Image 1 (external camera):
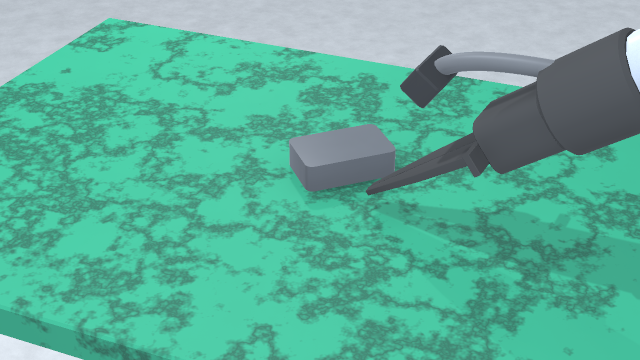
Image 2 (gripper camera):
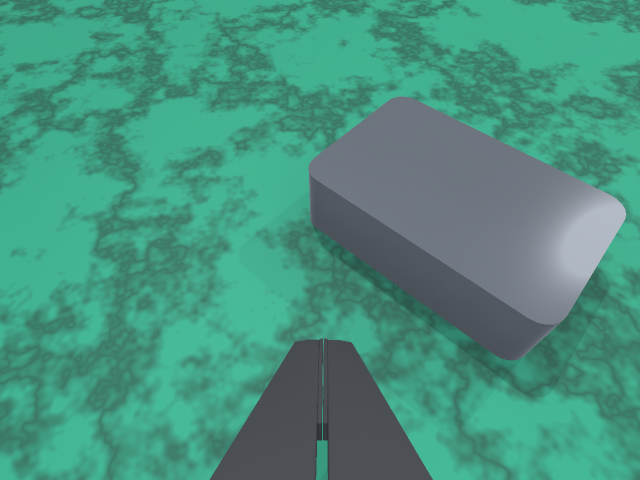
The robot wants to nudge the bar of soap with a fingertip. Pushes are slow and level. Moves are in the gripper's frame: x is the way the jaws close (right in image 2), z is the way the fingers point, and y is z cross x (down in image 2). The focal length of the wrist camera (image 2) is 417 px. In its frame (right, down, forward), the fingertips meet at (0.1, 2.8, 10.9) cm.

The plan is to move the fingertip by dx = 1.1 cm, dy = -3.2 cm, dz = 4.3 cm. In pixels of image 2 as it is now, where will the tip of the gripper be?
(358, 193)

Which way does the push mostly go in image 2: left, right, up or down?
up

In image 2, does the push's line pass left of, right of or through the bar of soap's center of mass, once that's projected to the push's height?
Left of it

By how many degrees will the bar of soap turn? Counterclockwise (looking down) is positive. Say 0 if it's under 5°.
-18

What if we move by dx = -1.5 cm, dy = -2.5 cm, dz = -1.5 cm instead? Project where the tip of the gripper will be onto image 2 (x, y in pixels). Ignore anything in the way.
(251, 279)
